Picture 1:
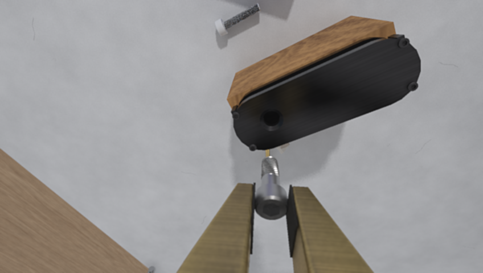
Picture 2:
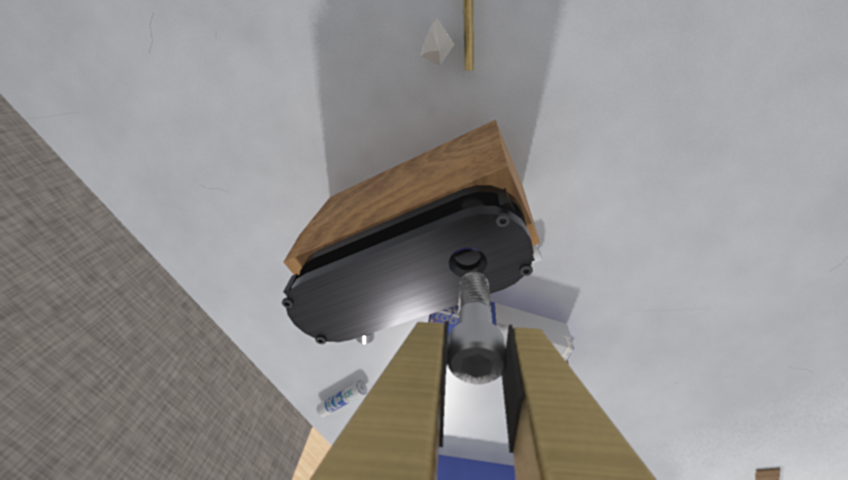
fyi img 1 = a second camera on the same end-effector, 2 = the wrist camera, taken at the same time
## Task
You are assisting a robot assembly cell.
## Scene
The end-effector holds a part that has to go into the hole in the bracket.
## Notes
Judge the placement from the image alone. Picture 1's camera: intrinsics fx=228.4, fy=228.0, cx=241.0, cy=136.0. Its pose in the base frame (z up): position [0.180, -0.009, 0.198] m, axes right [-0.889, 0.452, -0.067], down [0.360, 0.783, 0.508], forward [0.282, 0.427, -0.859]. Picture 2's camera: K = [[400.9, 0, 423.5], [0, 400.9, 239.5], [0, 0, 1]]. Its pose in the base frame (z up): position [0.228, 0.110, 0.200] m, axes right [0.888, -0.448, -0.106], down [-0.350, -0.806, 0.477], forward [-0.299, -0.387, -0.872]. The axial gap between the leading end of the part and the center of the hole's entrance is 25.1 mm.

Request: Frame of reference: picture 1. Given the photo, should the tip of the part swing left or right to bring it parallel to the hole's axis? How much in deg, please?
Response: right, 1°
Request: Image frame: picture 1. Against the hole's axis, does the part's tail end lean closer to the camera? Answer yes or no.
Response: no
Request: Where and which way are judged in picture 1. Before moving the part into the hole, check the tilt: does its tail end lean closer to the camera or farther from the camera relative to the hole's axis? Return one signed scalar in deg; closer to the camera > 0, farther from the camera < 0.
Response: -4
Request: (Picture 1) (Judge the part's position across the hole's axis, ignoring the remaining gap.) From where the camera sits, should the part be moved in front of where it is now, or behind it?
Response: in front
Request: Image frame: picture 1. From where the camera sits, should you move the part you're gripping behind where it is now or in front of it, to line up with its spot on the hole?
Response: In front
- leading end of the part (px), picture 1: (269, 162)
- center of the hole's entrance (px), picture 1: (271, 120)
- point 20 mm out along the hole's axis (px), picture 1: (271, 135)
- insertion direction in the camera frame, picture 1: [0.11, -0.43, 0.90]
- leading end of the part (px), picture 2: (473, 283)
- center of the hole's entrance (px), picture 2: (467, 263)
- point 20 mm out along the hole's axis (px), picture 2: (469, 303)
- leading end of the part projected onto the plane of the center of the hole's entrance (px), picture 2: (470, 233)
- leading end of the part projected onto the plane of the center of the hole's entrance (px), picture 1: (269, 139)
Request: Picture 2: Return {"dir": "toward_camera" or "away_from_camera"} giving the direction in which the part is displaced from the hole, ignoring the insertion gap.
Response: {"dir": "toward_camera"}
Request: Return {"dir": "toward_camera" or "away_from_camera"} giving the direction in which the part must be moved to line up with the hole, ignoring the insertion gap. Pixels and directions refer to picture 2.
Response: {"dir": "away_from_camera"}
